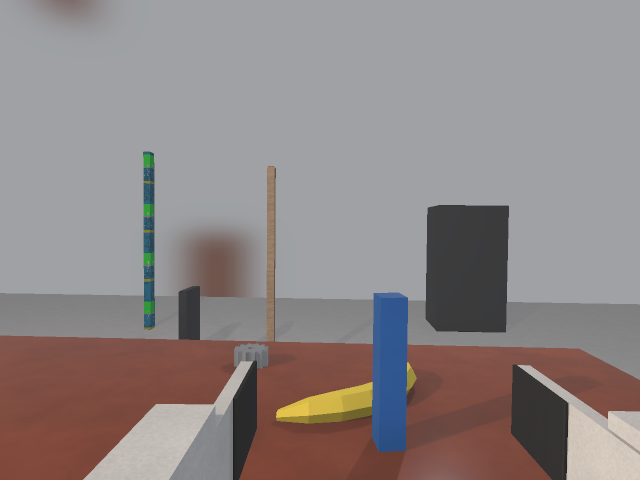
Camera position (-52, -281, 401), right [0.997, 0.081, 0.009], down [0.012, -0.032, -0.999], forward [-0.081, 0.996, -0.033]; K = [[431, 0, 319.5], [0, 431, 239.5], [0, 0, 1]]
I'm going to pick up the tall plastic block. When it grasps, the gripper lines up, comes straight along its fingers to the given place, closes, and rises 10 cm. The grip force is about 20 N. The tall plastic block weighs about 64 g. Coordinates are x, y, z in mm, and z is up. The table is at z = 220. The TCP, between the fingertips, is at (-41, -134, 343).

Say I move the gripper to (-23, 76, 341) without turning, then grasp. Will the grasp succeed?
Yes.

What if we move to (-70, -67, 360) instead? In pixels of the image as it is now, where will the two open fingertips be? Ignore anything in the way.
(229, 306) and (403, 308)

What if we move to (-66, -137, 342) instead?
(184, 396) and (439, 400)
